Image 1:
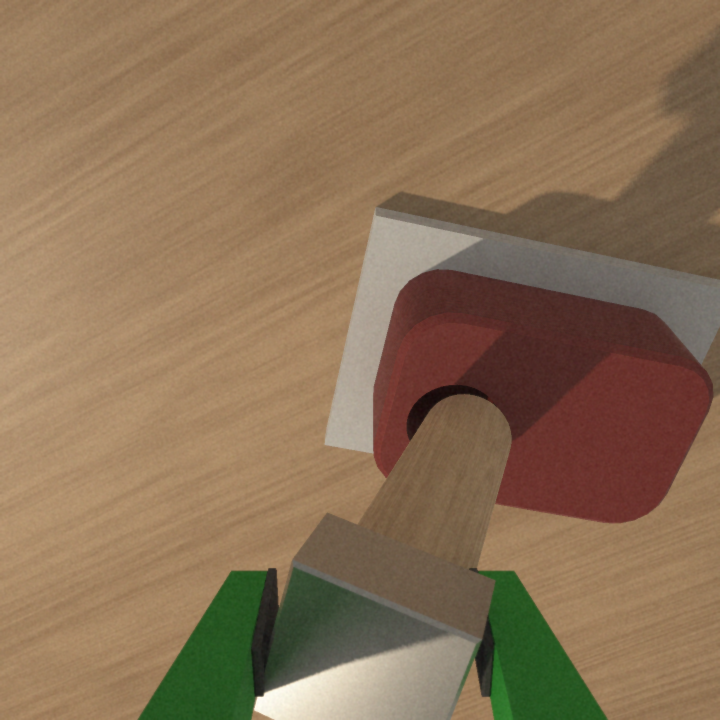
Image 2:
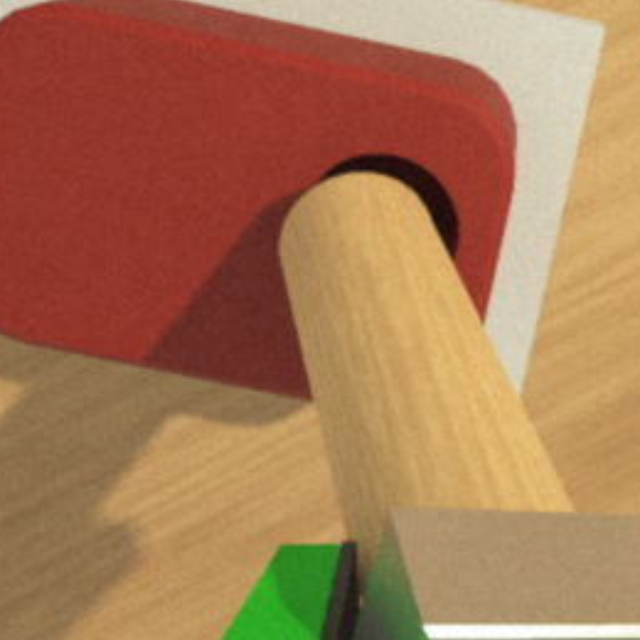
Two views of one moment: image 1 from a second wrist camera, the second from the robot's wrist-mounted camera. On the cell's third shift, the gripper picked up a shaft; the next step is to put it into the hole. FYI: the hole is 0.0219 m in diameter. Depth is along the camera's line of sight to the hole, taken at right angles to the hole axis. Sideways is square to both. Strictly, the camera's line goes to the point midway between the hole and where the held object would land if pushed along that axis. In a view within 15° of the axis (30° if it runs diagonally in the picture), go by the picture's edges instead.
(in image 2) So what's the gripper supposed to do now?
Tilt the shaft's back end 20° left and 4° towards the camera, pivoting on its tip. Shift the shaft 2 mm right and 1 mm towards the camera. Then push it straight in.
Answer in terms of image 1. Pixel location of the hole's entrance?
[453, 425]
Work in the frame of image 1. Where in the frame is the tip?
[466, 436]
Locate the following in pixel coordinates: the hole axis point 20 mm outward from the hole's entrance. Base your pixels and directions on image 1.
[462, 477]
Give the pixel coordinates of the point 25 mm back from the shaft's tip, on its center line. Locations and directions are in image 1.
[445, 482]
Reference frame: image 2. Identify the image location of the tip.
[356, 242]
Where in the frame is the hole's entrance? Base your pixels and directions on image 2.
[379, 231]
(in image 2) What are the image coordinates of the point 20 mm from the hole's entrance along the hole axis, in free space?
[360, 276]
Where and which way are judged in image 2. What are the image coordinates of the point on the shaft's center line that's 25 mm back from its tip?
[392, 342]
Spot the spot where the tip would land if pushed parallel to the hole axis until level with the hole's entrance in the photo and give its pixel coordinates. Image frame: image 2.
[361, 232]
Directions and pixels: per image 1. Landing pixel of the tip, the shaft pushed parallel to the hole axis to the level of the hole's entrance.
[463, 425]
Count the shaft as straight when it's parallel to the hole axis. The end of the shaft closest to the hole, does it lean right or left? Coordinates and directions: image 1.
It leans right.
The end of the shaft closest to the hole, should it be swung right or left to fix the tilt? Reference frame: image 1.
It should be swung left.
